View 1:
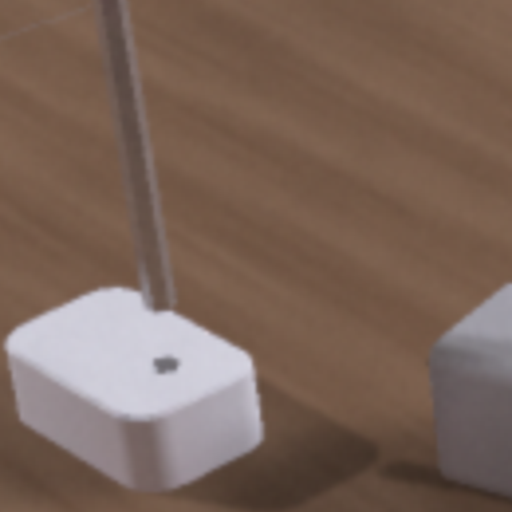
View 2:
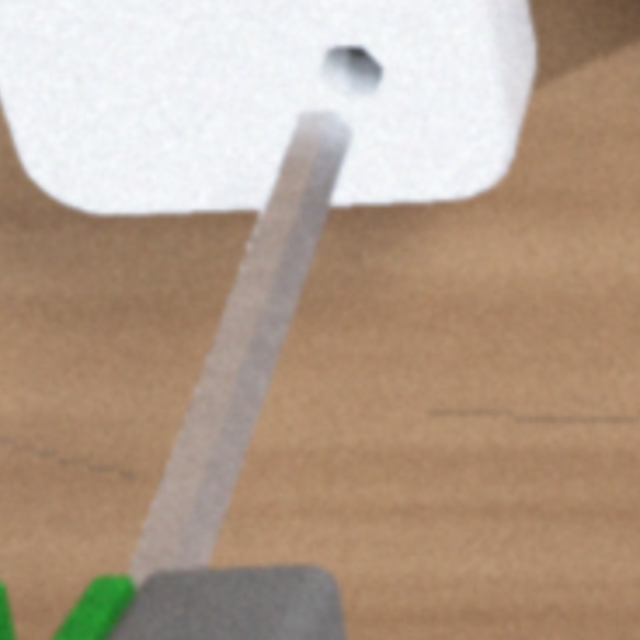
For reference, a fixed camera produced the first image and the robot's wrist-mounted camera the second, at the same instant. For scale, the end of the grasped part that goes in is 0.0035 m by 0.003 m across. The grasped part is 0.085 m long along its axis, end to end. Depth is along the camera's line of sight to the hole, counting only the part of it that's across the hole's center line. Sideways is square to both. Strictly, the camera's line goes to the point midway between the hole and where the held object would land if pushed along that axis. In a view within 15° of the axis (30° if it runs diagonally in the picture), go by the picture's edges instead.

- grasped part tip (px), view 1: (160, 306)
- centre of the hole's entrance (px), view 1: (163, 365)
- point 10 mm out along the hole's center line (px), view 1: (150, 282)
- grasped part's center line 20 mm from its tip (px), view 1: (131, 135)
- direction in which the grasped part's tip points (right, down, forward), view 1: [0.11, 0.81, 0.58]
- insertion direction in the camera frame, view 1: [0.11, 0.81, 0.58]
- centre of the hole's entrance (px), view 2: (351, 71)
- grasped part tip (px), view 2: (323, 130)
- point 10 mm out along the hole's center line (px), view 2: (313, 177)
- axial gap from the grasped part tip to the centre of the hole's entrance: 0.68 cm
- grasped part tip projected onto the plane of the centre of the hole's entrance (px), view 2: (348, 59)
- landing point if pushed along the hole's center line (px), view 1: (169, 362)

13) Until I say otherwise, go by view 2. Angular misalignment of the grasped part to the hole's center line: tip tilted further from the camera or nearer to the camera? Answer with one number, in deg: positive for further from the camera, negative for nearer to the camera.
0

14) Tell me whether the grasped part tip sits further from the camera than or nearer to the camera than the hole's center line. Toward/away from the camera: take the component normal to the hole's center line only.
nearer

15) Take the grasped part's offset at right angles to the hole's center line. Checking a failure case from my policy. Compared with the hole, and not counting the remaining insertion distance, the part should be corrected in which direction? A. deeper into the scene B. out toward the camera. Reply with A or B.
A

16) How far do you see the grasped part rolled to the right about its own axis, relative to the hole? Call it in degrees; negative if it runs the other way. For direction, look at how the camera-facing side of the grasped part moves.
0

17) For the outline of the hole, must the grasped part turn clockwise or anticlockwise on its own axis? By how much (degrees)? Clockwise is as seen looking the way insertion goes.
0°

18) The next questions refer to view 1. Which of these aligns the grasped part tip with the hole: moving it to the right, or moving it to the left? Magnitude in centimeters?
0.07 cm left

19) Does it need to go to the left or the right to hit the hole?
left
